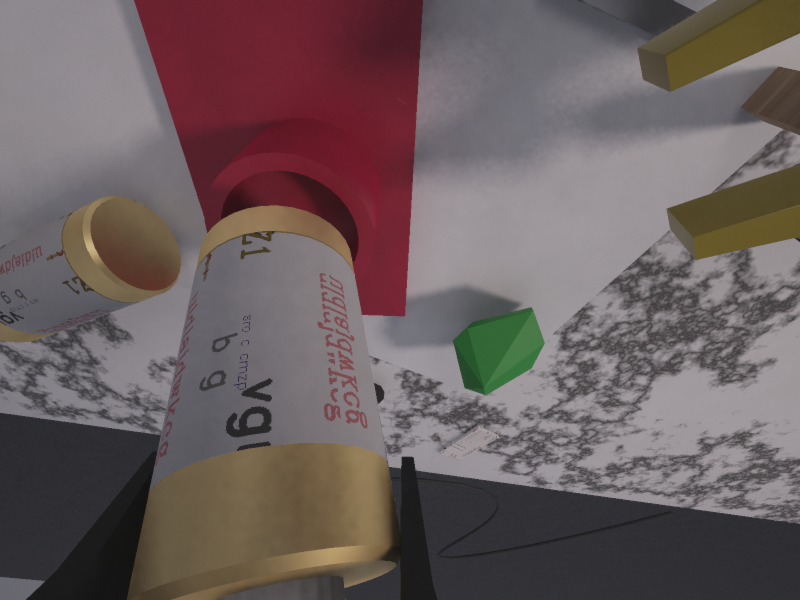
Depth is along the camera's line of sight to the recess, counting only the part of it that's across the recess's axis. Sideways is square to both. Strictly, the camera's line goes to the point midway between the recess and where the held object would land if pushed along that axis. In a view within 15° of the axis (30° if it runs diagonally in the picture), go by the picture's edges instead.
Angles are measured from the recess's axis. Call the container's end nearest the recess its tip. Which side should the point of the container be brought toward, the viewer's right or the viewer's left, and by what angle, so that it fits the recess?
The viewer's right, 15°
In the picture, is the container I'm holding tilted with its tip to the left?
Yes
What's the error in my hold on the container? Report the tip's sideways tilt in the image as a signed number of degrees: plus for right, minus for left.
-15°
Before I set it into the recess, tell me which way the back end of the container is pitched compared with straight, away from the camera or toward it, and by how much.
Away from the camera by 2°
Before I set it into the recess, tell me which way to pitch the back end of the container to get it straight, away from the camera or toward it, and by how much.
Toward the camera by 2°
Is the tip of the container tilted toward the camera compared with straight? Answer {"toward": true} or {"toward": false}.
{"toward": true}
